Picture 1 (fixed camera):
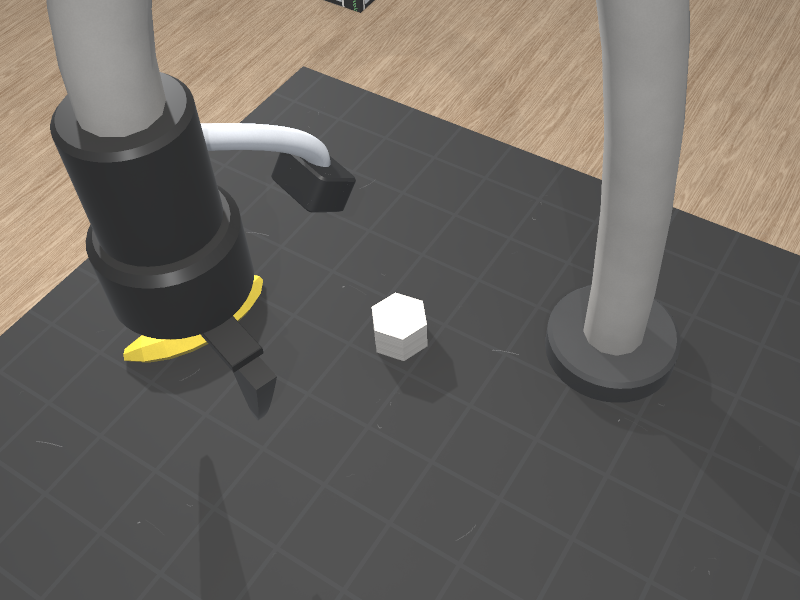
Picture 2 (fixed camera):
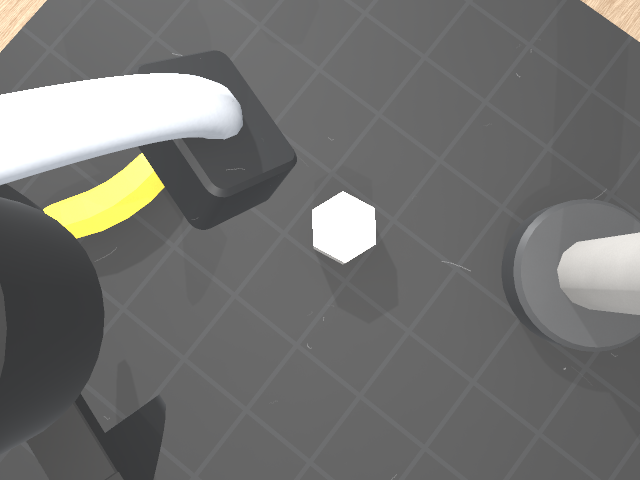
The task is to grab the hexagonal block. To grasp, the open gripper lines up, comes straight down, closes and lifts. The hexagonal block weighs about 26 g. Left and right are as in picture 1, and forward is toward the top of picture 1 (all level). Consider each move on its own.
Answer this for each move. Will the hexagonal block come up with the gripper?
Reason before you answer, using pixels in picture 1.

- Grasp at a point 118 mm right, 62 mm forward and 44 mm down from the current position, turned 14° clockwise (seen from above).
Open fingertips: (368, 270) and (432, 374)
Their height above the table: 12 mm
Way in: clear.
The fingers overlap it by 14 mm from their tips.
Width at the pads: 37 mm
Once gripped, the pads press on it about 10° from head-on.
Weight: about 26 g
Center of mass: (399, 326), 2 mm horizontally from the middle of where it's gripped
The pads can hold that.
Answer: Yes

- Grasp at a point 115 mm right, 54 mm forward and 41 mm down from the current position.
Open fingertips: (349, 284) and (443, 373)
Their height above the table: 15 mm
Way in: clear.
The fingers overlap it by 11 mm from their tips.
Width at the pads: 36 mm
Once gripped, the pads press on it head-on.
Weight: about 26 g
Center of mass: (399, 326), 4 mm horizontally from the middle of where it's gripped
The pads can hold that.
Answer: Yes

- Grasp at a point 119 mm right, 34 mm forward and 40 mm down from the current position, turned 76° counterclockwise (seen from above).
Open fingertips: (330, 378) and (466, 321)
Their height above the table: 16 mm
Way in: clear.
The fingers overlap it by 10 mm from their tips.
They meet a corner or a slope.
That's too steep for friction to hold.
Answer: No

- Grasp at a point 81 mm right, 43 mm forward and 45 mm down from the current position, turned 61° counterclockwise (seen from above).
Open fingertips: (271, 357) and (418, 331)
Their height above the table: 11 mm
Way in: a finger hits the hexagonal block at (424, 320).
Answer: No

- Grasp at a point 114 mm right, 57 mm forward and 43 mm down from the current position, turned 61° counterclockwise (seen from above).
Open fingertips: (320, 337) and (465, 312)
Their height above the table: 14 mm
Way in: clear.
The fingers overlap it by 12 mm from their tips.
Width at the pads: 35 mm
Once gripped, the pads press on it head-on.
Weight: about 26 g
Center of mass: (399, 326), 2 mm horizontally from the middle of where it's gripped
The pads can hold that.
Answer: Yes

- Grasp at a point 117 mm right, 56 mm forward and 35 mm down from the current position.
Open fingertips: (352, 276) and (447, 365)
Their height above the table: 21 mm
Way in: clear.
The fingers overlap it by 5 mm from their tips.
Width at the pads: 35 mm
Once gripped, the pads press on it head-on.
Weight: about 26 g
Center of mass: (399, 326), 1 mm horizontally from the middle of where it's gripped
The pads can hold that.
Answer: Yes
